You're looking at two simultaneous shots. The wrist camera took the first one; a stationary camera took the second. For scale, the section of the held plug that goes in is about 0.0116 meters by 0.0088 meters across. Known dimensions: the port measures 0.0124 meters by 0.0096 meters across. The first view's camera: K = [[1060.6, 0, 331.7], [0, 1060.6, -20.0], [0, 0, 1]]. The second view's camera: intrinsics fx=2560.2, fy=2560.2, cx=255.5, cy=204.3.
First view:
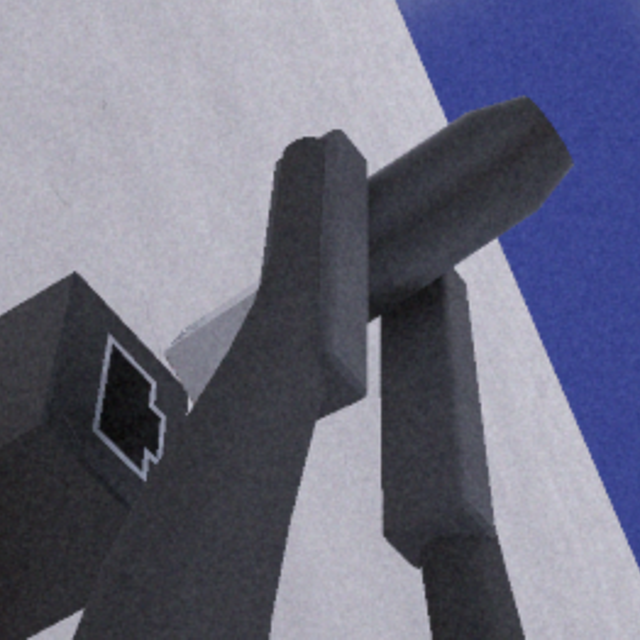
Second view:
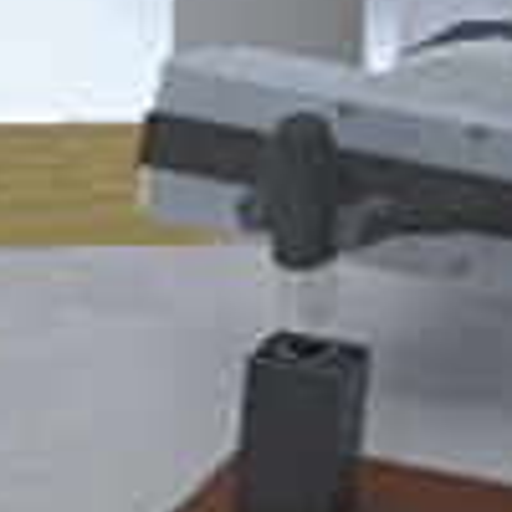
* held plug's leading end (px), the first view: (187, 369)
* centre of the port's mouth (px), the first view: (126, 405)
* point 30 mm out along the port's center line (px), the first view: (364, 270)
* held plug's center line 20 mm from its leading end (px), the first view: (344, 264)
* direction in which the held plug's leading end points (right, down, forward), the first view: [-0.84, 0.54, -0.07]
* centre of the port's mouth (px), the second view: (310, 350)
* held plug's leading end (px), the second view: (308, 319)
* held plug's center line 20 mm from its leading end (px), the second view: (305, 235)
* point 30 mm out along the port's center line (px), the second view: (322, 217)
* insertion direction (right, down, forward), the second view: [-0.08, 0.96, 0.25]
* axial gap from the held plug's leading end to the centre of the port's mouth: 7 mm
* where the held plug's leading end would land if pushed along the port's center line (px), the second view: (305, 351)
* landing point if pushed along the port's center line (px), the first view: (131, 400)
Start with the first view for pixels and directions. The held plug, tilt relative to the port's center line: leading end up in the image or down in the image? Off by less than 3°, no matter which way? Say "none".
down
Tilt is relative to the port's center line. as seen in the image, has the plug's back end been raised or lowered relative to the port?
it's been raised.
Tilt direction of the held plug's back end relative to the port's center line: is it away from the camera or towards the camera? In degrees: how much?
12° away
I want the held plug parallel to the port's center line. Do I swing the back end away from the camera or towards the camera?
towards
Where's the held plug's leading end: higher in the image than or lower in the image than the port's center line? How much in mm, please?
0 mm
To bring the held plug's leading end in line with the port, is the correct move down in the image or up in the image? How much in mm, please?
0 mm
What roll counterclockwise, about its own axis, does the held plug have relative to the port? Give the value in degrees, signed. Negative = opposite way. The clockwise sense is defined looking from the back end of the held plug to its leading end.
-29
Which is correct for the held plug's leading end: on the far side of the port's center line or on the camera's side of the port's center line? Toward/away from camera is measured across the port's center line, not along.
far side
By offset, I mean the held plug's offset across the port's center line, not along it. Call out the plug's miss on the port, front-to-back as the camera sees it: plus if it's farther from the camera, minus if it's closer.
+1 mm
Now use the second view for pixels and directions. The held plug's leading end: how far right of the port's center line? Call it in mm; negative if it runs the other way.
-1
